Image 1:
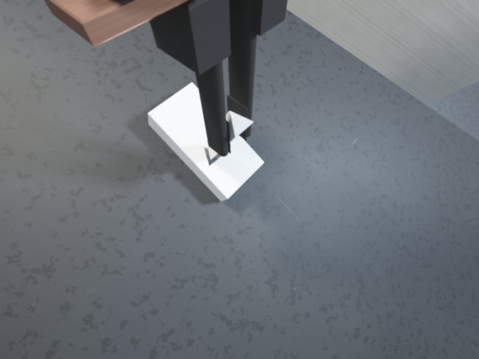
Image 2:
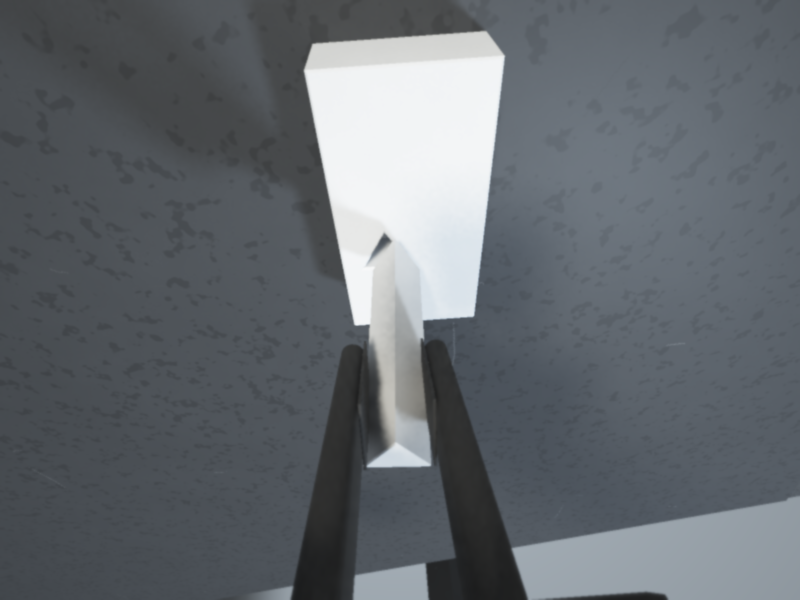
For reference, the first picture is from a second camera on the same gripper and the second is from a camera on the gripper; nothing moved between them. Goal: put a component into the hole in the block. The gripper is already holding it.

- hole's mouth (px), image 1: (212, 156)
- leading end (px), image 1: (213, 149)
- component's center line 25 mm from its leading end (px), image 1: (222, 141)
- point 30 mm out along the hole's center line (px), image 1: (222, 143)
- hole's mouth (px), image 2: (386, 256)
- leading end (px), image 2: (395, 259)
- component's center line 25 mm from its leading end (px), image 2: (396, 322)
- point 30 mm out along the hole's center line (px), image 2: (390, 327)
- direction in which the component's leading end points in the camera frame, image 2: [-0.01, -0.75, 0.66]
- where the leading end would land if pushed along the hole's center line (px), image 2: (395, 249)
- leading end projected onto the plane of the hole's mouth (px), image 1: (212, 151)

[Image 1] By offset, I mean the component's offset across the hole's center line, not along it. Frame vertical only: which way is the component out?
Toward the top

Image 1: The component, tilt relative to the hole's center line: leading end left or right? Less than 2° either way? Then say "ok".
ok

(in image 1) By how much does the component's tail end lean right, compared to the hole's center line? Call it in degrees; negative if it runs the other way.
0

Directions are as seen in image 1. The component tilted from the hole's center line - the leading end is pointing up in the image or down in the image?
up

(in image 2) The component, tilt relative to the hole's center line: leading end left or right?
right

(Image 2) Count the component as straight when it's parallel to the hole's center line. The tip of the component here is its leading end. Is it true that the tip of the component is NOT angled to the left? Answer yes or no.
yes
